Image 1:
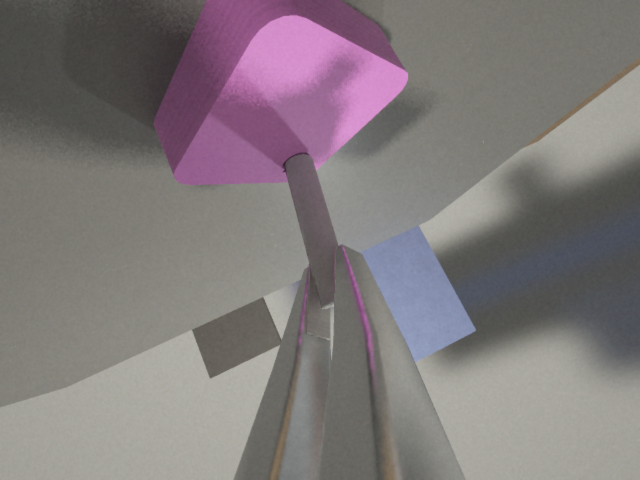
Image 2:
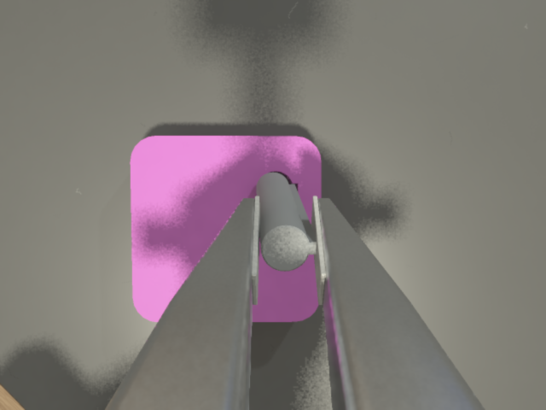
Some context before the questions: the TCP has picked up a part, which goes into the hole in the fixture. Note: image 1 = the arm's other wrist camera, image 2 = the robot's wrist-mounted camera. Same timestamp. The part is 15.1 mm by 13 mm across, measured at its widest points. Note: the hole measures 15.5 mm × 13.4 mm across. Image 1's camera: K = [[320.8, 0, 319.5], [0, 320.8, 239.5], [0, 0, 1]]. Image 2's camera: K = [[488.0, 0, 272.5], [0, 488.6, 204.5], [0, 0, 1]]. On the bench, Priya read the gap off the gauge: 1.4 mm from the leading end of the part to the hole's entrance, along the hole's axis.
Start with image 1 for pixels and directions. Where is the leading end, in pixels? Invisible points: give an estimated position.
(299, 162)
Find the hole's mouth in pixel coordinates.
(295, 161)
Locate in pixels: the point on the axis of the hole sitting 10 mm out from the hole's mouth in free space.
(304, 179)
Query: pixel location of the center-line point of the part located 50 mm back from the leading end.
(327, 264)
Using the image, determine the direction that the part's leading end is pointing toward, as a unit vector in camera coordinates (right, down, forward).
[-0.25, -0.91, 0.32]
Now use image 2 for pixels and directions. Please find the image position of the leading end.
(272, 188)
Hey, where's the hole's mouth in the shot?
(275, 188)
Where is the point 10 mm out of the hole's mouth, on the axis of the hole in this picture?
(276, 189)
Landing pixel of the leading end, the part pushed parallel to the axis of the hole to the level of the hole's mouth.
(272, 188)
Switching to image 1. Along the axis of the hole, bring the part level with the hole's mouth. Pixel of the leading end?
(297, 159)
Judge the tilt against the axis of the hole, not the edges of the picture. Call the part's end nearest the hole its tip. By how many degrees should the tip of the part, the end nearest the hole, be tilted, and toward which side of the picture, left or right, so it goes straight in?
9° to the left
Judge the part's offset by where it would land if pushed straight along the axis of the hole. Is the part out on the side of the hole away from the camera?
No
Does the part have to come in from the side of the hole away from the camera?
No
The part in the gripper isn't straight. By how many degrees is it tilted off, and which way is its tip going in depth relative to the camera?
9°, tip away from the camera
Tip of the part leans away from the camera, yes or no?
Yes
